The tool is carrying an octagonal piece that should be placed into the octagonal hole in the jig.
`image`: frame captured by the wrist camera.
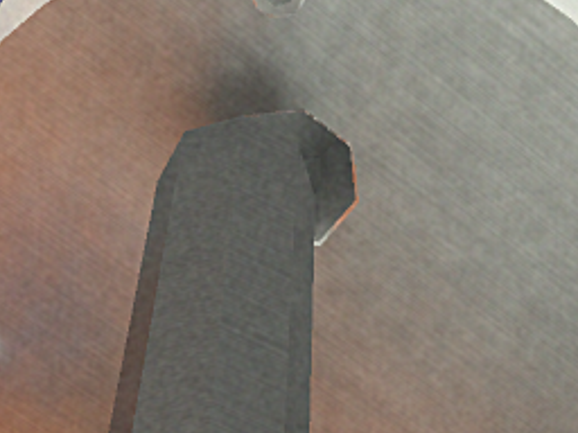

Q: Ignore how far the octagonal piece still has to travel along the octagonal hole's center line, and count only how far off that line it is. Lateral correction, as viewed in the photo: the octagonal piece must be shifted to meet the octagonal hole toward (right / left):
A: Right
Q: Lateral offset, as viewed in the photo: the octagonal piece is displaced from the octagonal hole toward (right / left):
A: Left
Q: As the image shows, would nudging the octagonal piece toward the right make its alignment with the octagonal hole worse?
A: No
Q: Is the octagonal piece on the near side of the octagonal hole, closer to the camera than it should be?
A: Yes
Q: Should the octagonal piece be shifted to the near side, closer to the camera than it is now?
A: No
